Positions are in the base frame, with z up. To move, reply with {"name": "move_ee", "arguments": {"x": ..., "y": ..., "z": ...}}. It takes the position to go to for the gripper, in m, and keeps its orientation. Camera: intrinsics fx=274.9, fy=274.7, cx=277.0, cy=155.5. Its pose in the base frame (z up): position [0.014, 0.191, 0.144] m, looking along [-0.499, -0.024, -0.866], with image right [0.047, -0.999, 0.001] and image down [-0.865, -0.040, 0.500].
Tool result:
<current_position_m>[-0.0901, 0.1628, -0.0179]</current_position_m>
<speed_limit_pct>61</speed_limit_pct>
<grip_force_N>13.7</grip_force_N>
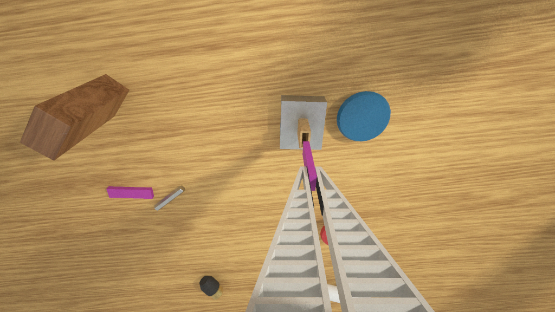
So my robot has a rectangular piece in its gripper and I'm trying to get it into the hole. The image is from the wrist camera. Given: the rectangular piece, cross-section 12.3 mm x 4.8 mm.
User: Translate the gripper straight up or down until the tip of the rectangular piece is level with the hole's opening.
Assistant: {"name": "move_ee", "arguments": {"x": -0.0901, "y": 0.1628, "z": -0.0261}}
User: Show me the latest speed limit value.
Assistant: 61%
